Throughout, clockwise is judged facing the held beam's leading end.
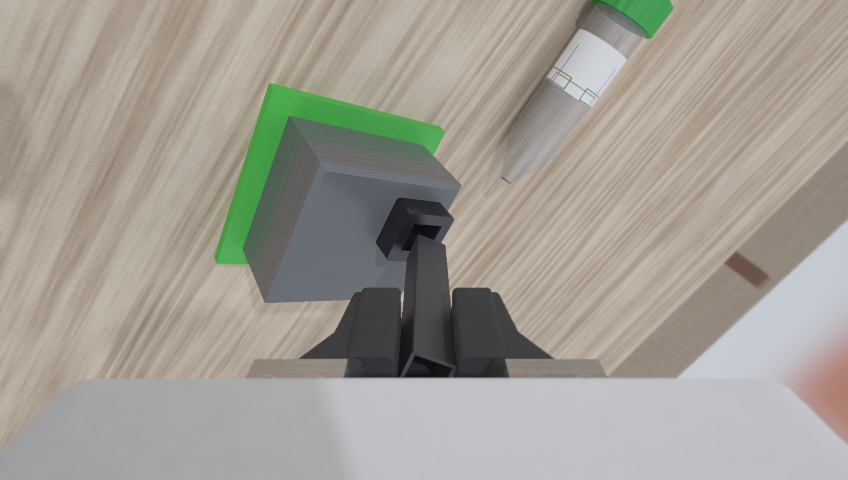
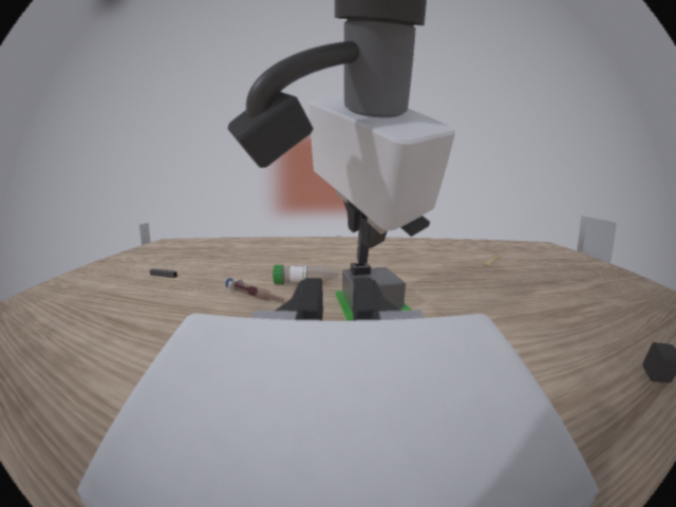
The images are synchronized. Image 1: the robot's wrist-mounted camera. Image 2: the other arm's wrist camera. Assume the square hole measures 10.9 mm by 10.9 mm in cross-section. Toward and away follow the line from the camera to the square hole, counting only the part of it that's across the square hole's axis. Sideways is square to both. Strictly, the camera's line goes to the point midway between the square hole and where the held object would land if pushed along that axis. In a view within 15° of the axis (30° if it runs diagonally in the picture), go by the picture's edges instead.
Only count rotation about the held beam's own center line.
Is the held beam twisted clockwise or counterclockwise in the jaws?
Counterclockwise
